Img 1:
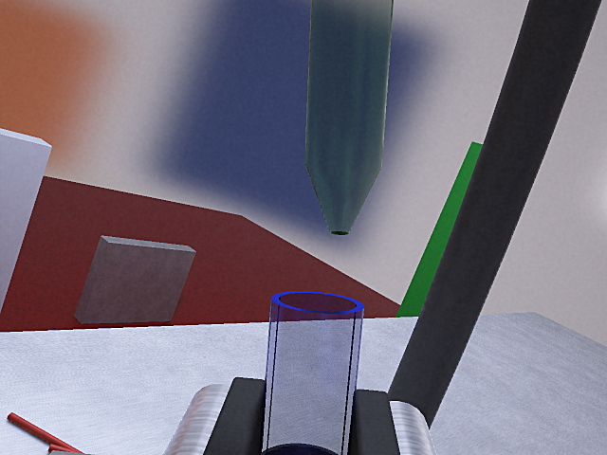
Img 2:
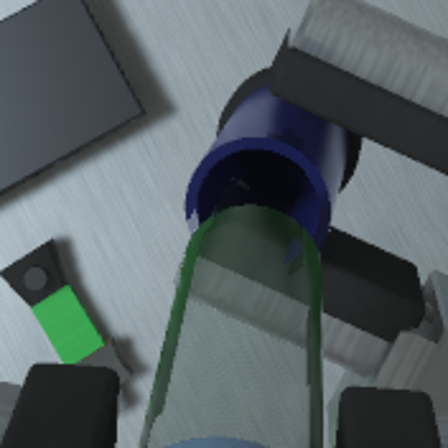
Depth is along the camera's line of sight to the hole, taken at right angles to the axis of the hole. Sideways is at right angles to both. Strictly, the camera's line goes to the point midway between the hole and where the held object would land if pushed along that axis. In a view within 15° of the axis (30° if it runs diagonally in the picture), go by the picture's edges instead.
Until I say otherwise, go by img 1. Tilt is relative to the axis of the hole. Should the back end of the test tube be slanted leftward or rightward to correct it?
It should be slanted rightward.
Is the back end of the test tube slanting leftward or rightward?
It slants leftward.
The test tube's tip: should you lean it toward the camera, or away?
toward
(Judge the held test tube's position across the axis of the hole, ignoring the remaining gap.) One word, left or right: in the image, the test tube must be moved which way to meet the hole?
left
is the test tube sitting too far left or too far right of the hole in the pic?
too far right
